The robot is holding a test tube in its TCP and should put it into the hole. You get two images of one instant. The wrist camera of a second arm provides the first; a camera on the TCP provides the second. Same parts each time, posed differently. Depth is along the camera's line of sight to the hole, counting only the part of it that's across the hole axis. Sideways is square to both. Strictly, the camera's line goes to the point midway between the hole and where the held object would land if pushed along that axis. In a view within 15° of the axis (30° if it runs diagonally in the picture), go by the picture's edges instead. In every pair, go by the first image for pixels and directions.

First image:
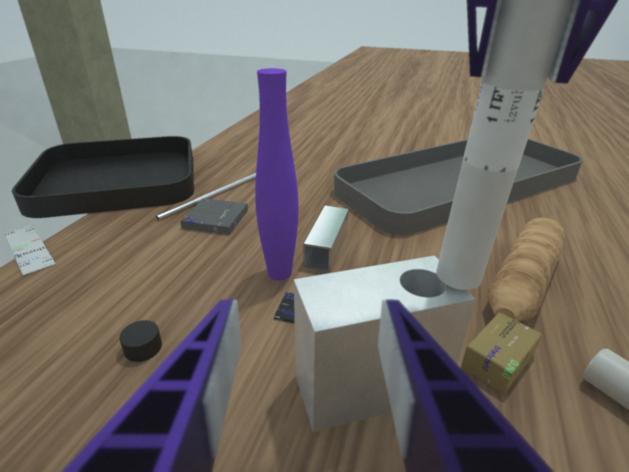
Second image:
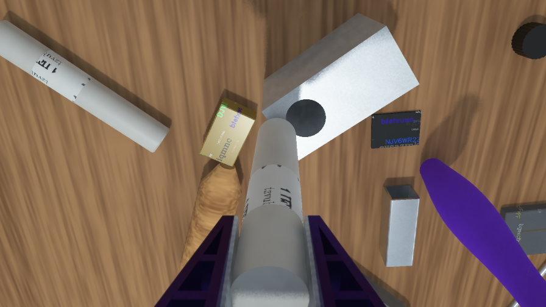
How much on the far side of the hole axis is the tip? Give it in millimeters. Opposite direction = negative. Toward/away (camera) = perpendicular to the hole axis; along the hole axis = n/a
9.3
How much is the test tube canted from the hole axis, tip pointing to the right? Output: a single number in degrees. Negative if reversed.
-2
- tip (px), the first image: (458, 276)

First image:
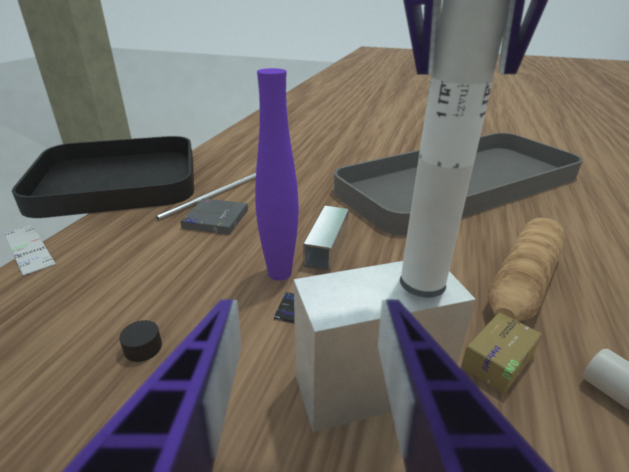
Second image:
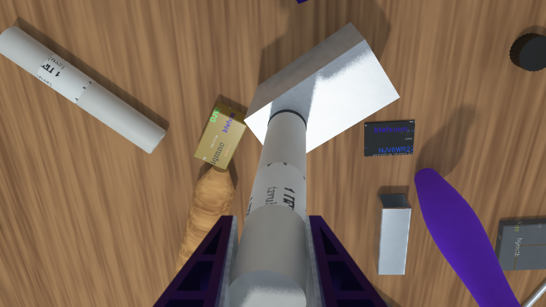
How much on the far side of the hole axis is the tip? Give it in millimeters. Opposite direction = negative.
0.0
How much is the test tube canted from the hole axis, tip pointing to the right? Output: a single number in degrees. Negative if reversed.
0
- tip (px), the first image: (423, 278)

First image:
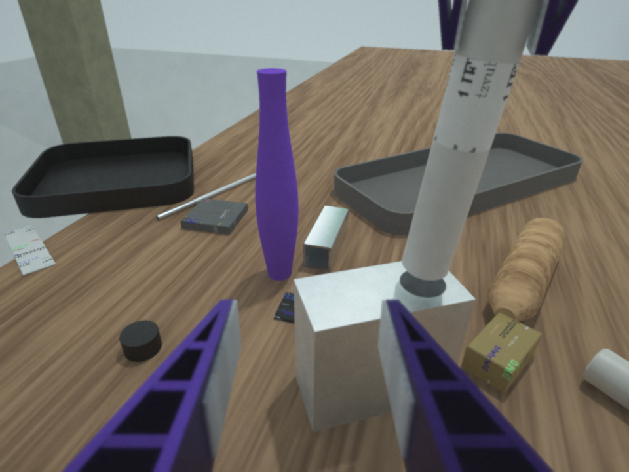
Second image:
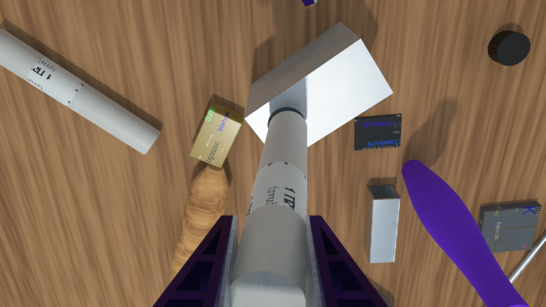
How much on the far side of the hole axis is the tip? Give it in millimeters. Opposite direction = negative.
-1.9
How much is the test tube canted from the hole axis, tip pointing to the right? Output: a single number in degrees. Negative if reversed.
-5
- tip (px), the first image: (424, 267)

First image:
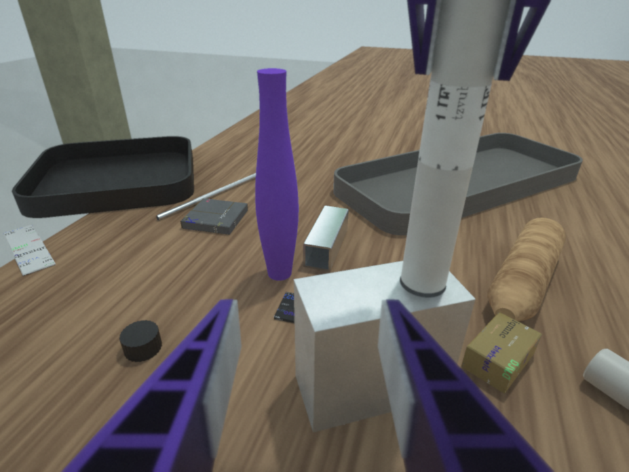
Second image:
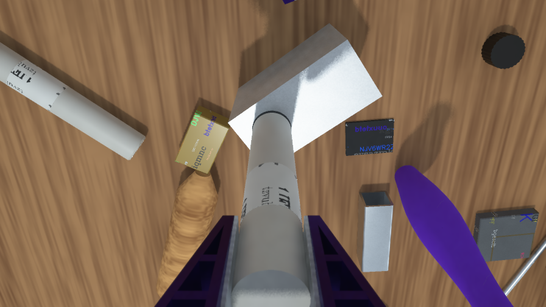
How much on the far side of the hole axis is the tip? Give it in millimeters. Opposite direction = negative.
0.0
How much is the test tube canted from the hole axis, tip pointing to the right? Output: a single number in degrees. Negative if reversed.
0
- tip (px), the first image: (423, 280)

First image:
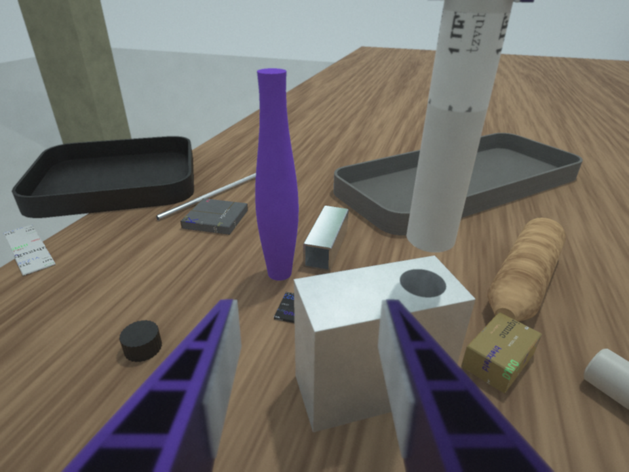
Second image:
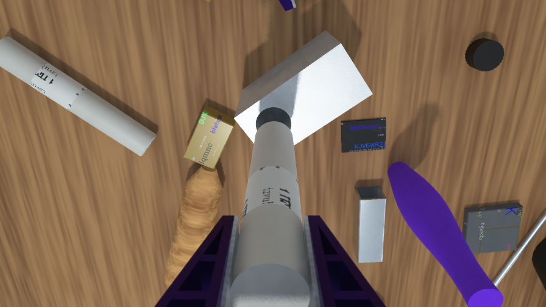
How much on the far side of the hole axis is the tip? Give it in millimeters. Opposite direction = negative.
0.1
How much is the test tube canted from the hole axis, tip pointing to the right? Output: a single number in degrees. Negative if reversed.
-1
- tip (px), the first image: (430, 240)

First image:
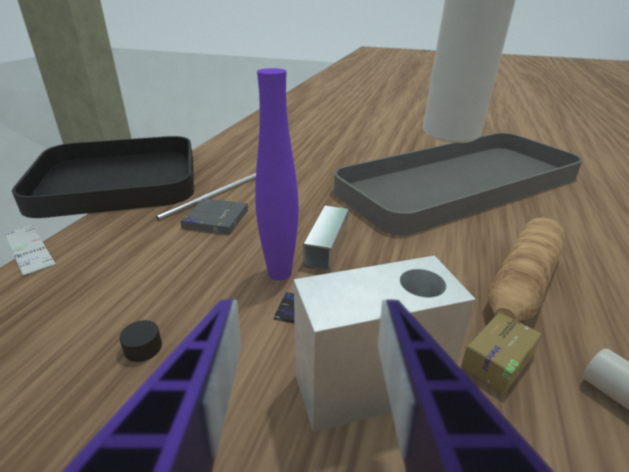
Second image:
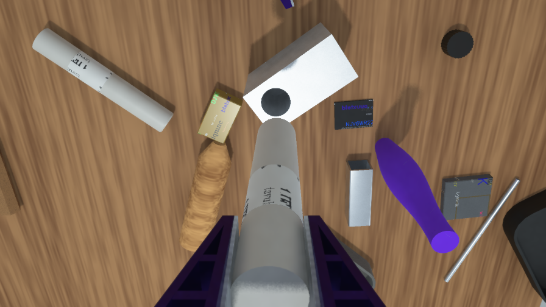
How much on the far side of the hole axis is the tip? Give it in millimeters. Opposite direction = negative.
-4.2
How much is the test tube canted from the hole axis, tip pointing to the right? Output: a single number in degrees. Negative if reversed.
-1
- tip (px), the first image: (450, 133)
